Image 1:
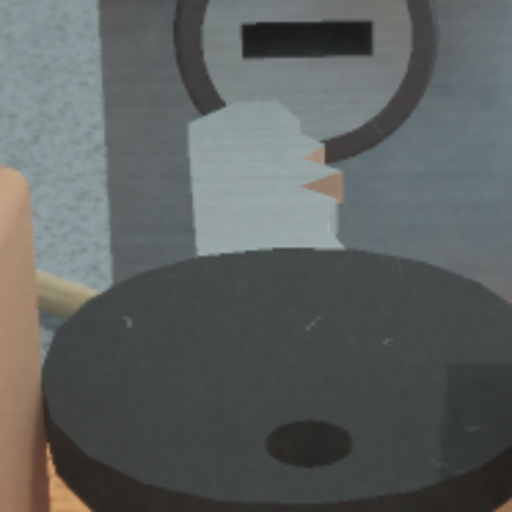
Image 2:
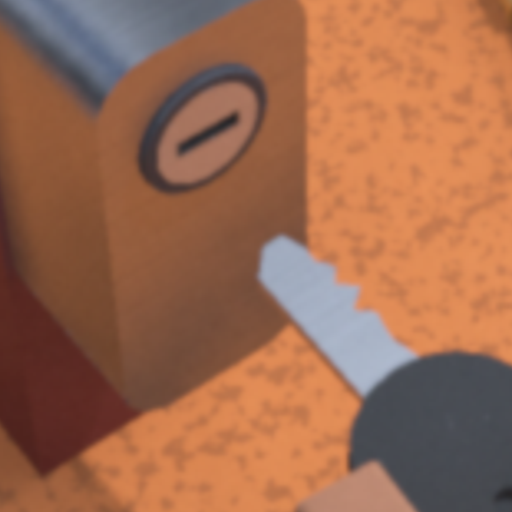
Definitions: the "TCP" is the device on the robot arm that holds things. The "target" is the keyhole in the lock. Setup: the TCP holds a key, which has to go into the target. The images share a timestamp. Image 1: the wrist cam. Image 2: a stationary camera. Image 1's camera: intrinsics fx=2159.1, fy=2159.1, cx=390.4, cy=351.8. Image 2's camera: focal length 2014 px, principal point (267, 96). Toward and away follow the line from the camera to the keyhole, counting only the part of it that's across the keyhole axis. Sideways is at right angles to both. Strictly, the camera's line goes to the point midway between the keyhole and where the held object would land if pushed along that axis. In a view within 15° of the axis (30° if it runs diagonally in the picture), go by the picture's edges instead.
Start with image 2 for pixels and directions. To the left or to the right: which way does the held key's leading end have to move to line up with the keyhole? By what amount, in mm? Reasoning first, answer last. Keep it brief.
Tip at (272, 246), keyhole at (207, 133)
Gap along the axis ≈ 18.2 mm
Pushed straight in, it lands at (179, 152)
Its miss has a component of 32.6 px to the left
Scale that way ≈ 8.41 px/mm
Offset = 32.6 / 8.41 = 3.9 mm
Answer: 3.9 mm right

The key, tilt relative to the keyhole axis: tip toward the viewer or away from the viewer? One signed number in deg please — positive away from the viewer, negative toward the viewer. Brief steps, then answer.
If it were straight, the key would be seen about 59° from end-on
It's seen about 67° from end-on
Its back end leans 67 - 59 = 8° away from the viewer, so its tip points toward the viewer
Answer: -8
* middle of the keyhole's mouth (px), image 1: (307, 39)
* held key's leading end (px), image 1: (257, 116)
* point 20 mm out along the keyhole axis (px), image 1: (325, 116)
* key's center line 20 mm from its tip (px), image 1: (279, 265)
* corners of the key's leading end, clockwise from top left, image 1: (235, 102), (277, 101), (278, 131), (236, 132)
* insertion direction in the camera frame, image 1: [-0.09, -0.37, 0.93]
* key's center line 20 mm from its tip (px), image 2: (384, 371)
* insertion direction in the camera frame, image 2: [-0.60, -0.57, 0.56]
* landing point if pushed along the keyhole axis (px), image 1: (248, 47)
